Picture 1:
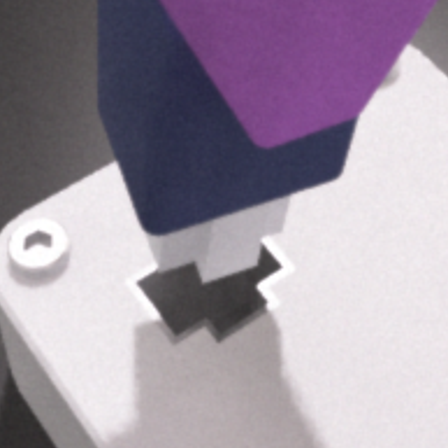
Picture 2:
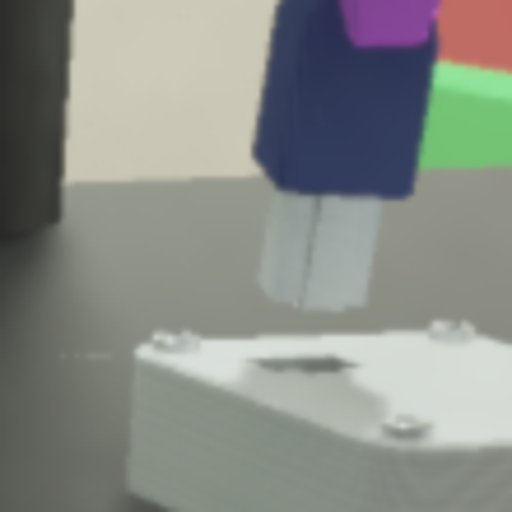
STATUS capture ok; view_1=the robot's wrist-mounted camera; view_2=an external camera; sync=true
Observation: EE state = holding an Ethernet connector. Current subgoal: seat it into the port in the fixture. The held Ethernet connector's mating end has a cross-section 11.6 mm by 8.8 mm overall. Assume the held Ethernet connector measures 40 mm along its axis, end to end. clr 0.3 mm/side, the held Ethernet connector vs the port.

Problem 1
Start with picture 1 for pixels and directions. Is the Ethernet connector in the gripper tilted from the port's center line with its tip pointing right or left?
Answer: Left
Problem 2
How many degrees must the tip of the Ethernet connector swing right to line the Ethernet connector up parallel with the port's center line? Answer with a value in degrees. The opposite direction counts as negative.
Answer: 5
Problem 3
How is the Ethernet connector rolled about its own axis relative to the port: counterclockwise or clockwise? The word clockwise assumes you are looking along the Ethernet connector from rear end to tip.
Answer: Clockwise
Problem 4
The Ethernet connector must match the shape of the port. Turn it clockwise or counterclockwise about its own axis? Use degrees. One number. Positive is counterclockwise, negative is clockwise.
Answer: 14
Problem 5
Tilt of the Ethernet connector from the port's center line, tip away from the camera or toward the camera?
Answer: Away
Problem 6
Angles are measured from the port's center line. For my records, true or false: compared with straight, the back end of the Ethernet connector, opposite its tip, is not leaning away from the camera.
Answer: True
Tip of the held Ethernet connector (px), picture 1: (208, 221)
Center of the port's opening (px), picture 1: (210, 275)
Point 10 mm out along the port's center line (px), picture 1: (205, 211)
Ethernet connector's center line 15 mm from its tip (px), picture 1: (220, 139)
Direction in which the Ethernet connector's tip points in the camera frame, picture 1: [-0.16, 0.58, 0.80]
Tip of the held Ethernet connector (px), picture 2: (310, 295)
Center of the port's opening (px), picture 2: (303, 363)
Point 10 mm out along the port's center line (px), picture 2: (309, 282)
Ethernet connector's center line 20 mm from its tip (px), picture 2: (337, 140)
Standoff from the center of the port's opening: 8 mm
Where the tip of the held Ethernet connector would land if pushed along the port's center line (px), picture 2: (305, 363)
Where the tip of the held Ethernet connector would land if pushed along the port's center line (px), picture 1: (212, 273)
